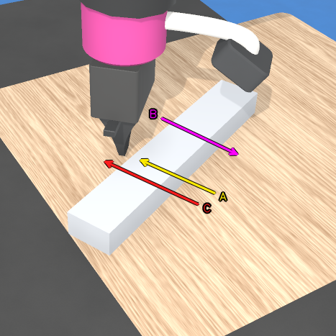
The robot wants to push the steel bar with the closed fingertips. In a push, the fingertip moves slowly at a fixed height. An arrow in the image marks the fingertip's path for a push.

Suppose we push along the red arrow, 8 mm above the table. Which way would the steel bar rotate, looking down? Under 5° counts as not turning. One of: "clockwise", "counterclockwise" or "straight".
clockwise
